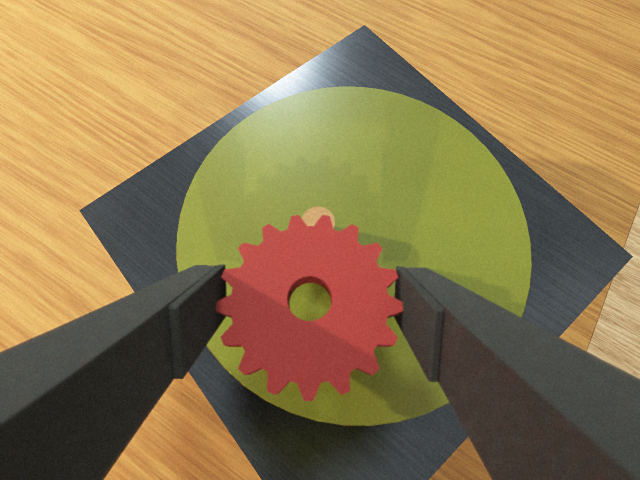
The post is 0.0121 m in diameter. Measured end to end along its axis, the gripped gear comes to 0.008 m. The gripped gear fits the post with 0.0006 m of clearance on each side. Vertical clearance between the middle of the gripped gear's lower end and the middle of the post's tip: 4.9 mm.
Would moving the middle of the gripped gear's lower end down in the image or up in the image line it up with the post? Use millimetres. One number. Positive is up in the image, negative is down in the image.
29.5
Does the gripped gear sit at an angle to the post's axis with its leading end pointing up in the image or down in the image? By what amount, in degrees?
4 degrees down
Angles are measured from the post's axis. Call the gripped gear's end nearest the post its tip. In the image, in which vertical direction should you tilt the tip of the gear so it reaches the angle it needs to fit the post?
Up
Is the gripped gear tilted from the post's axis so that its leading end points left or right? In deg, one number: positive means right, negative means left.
0
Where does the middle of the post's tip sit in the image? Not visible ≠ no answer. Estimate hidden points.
(318, 222)
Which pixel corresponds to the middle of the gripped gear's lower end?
(310, 303)
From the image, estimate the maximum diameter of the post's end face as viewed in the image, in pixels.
34
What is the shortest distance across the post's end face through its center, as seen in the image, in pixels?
31
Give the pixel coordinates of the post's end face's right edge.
(334, 222)
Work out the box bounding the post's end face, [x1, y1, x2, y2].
[301, 206, 334, 238]
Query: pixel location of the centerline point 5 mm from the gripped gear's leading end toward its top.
(309, 300)
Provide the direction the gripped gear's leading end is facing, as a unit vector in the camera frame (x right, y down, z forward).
[0.00, 0.36, 0.93]
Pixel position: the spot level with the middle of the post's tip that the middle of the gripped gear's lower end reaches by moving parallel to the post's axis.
(310, 305)
